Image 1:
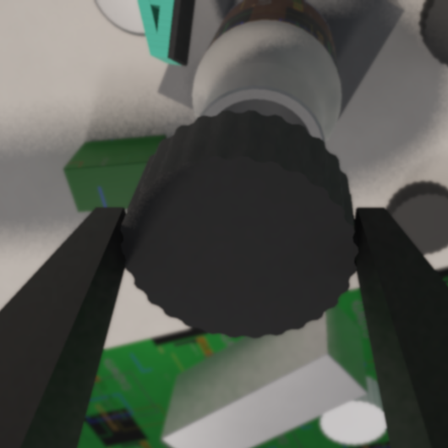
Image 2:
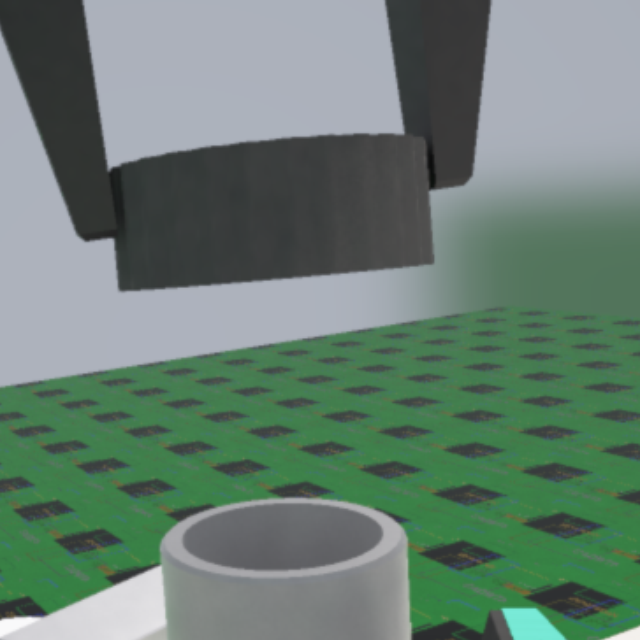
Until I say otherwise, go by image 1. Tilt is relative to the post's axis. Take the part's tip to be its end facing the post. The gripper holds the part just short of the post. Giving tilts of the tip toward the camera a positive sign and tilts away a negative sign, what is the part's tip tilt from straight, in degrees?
+5°

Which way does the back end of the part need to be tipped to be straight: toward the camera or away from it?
The back end needs to be tipped toward the camera.

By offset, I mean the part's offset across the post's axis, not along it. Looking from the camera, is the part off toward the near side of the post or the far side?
Near side

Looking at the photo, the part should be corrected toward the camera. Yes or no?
No

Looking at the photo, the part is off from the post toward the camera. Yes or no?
Yes
